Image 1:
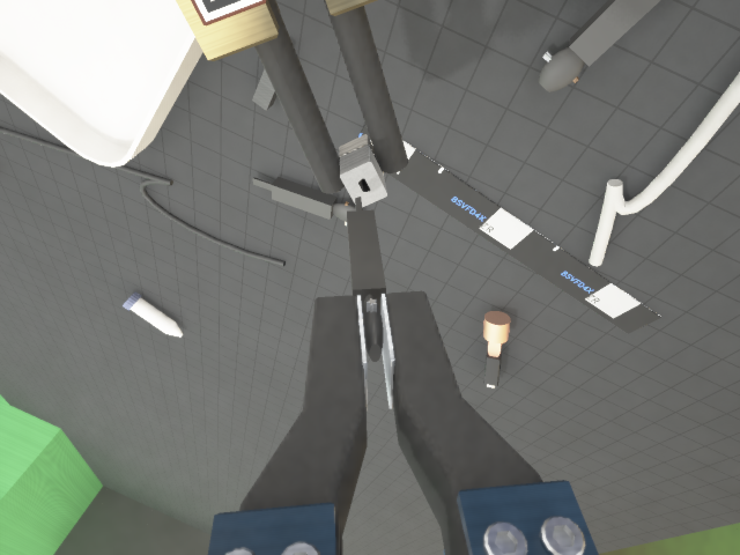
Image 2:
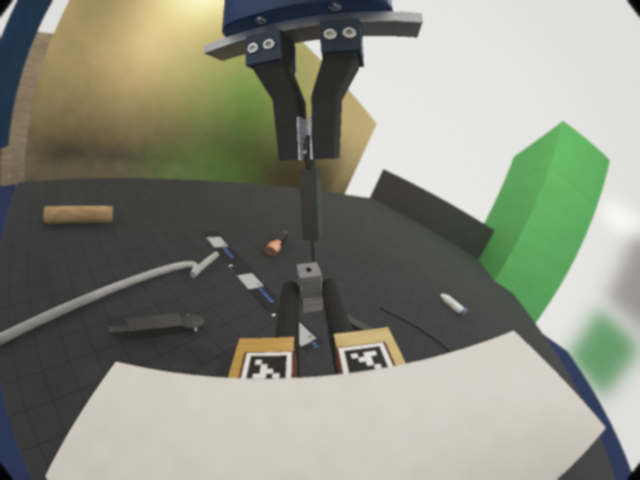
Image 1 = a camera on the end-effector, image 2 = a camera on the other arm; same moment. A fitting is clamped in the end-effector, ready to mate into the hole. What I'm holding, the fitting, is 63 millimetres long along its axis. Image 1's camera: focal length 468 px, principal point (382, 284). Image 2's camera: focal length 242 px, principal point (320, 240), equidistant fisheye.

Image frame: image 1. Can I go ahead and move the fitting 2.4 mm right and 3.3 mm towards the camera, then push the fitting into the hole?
Not yet. Swing the fitting's back end 3 degrees towards the camera, pivoting on its tip. Turn it 25 degrees counterclockwise, as seen from its back end. Then make that move, and slide it straight in.

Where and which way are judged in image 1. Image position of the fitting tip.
(358, 202)

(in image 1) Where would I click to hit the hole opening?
(364, 185)

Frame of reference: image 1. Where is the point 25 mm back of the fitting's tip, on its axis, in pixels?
(363, 249)

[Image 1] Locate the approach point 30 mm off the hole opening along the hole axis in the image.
(369, 235)

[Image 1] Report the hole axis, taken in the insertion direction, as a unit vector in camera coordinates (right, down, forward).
[-0.08, -0.62, 0.78]

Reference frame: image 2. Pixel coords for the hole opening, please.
(308, 269)

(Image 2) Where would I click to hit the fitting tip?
(314, 259)

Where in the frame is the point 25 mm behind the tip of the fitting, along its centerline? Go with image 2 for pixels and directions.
(312, 213)

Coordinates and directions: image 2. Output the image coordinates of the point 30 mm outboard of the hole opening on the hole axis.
(306, 215)

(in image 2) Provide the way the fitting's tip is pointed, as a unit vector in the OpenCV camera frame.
[0.03, 0.93, 0.36]

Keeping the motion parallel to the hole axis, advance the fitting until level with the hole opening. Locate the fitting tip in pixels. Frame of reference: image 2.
(314, 266)

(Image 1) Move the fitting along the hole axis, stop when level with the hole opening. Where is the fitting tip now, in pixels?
(357, 195)
